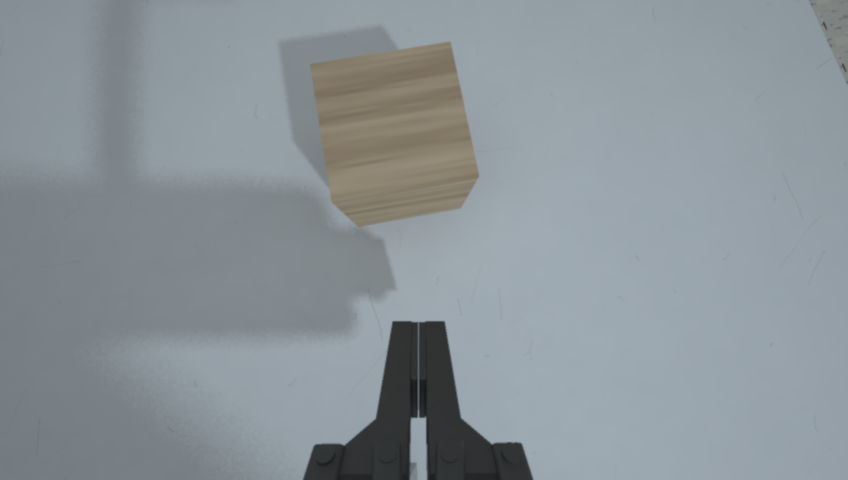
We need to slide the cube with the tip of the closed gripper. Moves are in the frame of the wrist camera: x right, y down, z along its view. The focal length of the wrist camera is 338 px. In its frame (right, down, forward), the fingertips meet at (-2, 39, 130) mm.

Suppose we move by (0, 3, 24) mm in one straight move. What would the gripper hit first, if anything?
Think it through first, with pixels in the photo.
Path of the gripper's tip: (418, 340) to (418, 331)
Height above the table: 41 mm to 17 mm
Nothing is in the way.
Answer: Nothing
